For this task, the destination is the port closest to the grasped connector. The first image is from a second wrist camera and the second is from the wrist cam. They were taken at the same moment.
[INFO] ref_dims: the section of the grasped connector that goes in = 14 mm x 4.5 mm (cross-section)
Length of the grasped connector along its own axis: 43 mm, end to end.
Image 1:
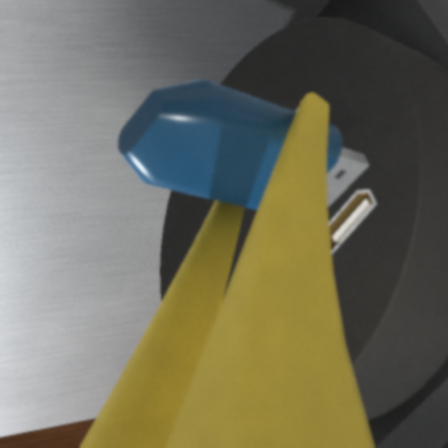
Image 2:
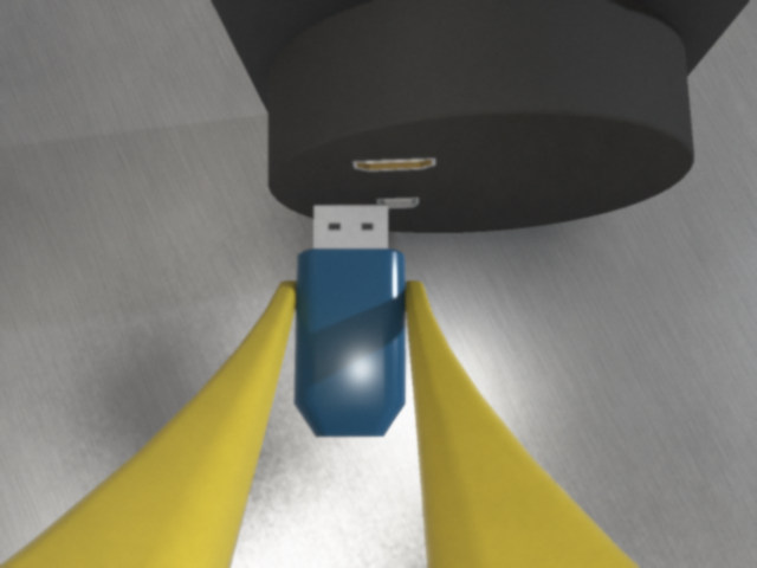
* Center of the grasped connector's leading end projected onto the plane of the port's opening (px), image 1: [373, 190]

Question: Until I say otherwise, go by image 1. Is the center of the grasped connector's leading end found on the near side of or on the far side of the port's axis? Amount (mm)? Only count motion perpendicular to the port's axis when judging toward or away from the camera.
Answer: Near side, 5.1 mm

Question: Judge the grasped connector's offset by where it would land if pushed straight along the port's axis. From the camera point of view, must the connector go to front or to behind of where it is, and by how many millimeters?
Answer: To behind, 5.1 mm
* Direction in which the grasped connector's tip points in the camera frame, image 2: [0.00, -0.98, 0.20]
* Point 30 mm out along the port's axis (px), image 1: [220, 186]
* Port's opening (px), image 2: [394, 165]
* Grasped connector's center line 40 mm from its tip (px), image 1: [158, 127]
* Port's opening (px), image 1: [347, 219]
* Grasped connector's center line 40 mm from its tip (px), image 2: [349, 419]

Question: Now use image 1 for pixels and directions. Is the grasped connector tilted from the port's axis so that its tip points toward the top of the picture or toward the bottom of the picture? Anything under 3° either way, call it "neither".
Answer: neither

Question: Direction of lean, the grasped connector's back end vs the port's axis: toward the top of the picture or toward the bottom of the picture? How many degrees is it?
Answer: 0°
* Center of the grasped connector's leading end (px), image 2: [351, 208]
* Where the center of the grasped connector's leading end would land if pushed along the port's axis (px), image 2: [350, 166]

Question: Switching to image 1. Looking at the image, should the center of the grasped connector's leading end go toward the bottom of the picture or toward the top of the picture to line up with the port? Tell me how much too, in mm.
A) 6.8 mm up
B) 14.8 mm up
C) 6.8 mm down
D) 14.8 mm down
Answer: C

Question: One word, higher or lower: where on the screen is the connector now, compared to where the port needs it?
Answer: higher
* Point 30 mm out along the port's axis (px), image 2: [399, 319]
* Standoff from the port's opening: 8.2 mm
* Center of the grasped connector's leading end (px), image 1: [342, 181]

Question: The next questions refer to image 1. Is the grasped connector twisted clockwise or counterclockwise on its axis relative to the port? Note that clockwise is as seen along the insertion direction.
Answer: Clockwise

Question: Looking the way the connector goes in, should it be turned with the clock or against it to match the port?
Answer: Against it

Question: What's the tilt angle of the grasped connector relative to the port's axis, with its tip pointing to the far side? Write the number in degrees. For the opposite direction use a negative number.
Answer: 3

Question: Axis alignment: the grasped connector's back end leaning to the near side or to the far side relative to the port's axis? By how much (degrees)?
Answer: Near side, 3°

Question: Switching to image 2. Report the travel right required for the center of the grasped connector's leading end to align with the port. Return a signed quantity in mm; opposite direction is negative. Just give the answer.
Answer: 8.6

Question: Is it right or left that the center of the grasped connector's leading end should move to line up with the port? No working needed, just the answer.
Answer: Right

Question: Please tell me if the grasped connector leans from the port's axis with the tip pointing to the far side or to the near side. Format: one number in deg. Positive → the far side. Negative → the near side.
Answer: 2
